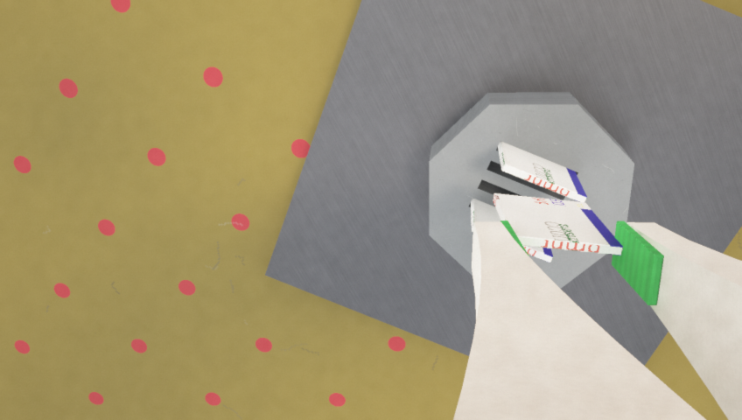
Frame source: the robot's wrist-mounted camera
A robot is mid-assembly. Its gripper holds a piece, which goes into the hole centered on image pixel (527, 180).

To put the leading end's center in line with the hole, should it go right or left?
left

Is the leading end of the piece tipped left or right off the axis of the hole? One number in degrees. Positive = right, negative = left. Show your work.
Leading end at (538, 201)
30 mm back along its center line: (564, 242)
If it were straight, that would be at (553, 251)
The difference has a component of 13.6 px right
At about 4.68 px/mm, that's 13.6 / 4.68 = 2.9 mm
Its tail end leans asin(2.9 / 30) = 6° that way, so its leading end points left
Answer: -6

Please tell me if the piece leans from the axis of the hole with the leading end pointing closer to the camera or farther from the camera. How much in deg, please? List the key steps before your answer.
Leading end at (538, 201)
30 mm back along its center line: (564, 242)
If it were straight, that would be at (553, 251)
The difference has a component of 6.0 px closer to the camera
At about 4.07 px/mm, that's 6.0 / 4.07 = 1.5 mm
Its tail end leans asin(1.5 / 30) = 3° that way, so its leading end points farther from the camera
Answer: farther, 3°

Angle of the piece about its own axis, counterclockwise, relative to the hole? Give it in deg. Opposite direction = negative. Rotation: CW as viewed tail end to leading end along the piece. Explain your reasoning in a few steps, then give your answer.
Across its leading end, its midline runs from (493, 196) to (584, 206)
Matched to the hole, that would run from (497, 185) to (580, 217)
So it's rolled about 16° counterclockwise
Answer: 16

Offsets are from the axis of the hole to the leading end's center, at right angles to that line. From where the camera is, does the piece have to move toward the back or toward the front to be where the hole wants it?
back

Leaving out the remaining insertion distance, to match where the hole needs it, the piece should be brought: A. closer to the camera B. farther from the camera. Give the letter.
B

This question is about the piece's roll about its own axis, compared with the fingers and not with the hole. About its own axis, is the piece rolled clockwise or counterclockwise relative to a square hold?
clockwise
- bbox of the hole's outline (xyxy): [486, 160, 568, 200]
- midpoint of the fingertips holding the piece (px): (559, 242)
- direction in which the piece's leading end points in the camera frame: [0.06, -0.31, 0.95]
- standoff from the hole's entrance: 24.3 mm
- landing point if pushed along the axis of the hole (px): (530, 171)
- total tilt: 6°
